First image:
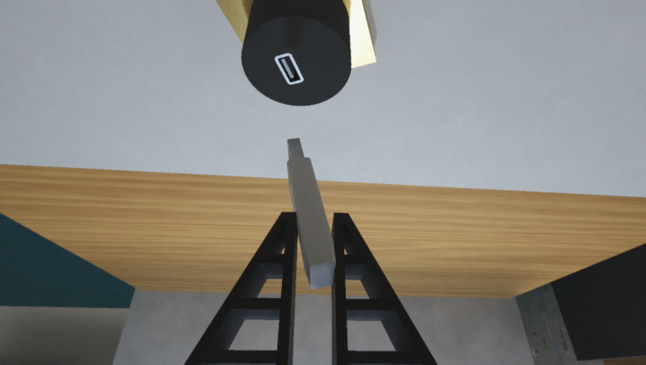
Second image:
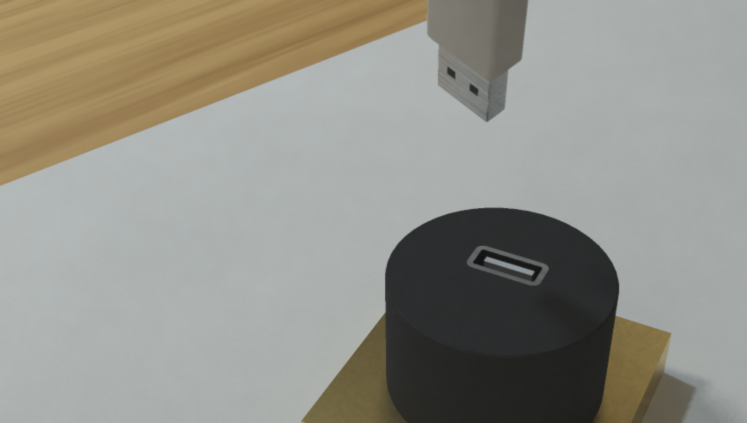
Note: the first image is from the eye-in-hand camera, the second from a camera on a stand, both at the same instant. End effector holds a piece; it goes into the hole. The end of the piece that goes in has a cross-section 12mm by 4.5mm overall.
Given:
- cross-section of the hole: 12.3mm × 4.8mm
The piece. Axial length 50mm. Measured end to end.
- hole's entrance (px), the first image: [289, 69]
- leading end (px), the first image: [294, 151]
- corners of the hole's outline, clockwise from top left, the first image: [277, 58], [288, 55], [301, 79], [290, 82]
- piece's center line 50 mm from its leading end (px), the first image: [322, 275]
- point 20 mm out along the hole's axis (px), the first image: [286, 106]
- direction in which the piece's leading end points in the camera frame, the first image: [-0.21, -0.71, 0.67]
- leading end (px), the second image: [470, 97]
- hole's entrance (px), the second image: [507, 265]
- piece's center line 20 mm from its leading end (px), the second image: [475, 10]
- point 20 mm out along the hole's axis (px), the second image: [514, 176]
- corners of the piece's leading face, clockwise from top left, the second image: [436, 85], [455, 72], [505, 109], [486, 123]
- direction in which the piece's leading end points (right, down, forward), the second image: [0.03, 0.59, 0.81]
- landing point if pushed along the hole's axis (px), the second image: [464, 253]
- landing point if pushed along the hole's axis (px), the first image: [298, 85]

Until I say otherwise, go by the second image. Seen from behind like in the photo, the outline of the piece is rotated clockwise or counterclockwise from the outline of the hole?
clockwise

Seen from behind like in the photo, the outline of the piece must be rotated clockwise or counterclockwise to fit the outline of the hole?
counterclockwise

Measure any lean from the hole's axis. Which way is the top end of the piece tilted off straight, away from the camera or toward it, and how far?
Toward the camera, 17 degrees

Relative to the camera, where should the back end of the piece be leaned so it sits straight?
Away from the camera

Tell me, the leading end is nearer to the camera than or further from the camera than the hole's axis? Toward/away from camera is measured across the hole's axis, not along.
further

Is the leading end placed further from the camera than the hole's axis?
yes

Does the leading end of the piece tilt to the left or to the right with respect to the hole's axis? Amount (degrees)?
left, 1 deg

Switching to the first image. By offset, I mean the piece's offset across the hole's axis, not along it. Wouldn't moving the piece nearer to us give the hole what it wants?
Yes
